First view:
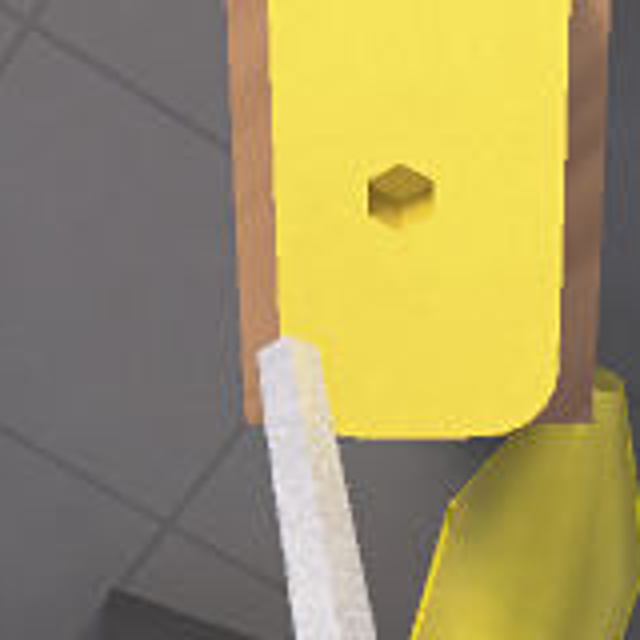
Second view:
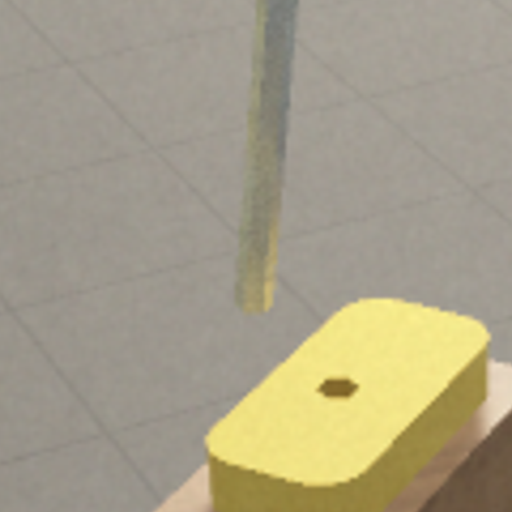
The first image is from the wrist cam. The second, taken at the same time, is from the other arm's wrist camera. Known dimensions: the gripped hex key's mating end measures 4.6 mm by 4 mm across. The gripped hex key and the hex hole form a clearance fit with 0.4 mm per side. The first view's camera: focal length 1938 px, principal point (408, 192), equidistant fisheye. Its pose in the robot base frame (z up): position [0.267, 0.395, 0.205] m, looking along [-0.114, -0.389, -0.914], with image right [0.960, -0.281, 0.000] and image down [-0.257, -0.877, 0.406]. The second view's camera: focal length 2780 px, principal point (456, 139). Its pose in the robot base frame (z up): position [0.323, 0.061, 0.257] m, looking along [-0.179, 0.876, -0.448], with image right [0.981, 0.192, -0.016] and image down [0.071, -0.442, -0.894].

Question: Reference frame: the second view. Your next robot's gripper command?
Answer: Swing the gripped hex key's rear end 6 degrees left and 4 degrees farther from the camera, pivoting on its leading end. Move the gripped hex key 0.0096 m right and 0.0014 m farther from the camera. Then push it straight in.
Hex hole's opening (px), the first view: (400, 197)
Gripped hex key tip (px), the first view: (288, 362)
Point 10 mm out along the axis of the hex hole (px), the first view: (400, 259)
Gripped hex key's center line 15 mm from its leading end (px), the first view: (308, 483)
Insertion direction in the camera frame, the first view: [0.00, -0.41, 0.91]
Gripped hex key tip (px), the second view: (253, 305)
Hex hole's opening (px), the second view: (337, 388)
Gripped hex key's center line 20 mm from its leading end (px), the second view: (264, 161)
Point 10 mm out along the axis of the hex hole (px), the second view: (334, 316)
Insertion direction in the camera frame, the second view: [0.02, 0.89, 0.45]
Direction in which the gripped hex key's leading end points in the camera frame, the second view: [-0.10, 0.86, 0.50]
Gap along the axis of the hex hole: 0.0129 m
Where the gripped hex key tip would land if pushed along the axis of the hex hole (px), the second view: (258, 398)
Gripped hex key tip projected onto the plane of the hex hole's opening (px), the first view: (298, 276)
